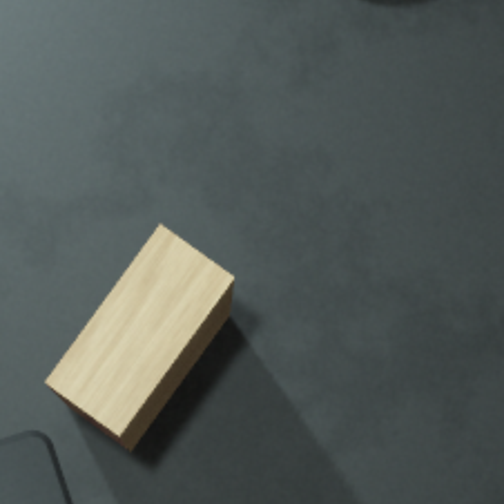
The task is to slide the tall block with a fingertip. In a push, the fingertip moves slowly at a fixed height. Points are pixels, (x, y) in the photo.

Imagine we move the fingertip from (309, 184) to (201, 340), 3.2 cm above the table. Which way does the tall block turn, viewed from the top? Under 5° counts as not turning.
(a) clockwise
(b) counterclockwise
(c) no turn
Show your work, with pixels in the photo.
In the photo, it goes mostly down.
The center of mass is at (144, 346). Projected to the push's height, it's at (145, 350).
The push's line passes right of the center of mass.
Pushing down, right of the center of mass, turns it clockwise.
Answer: a
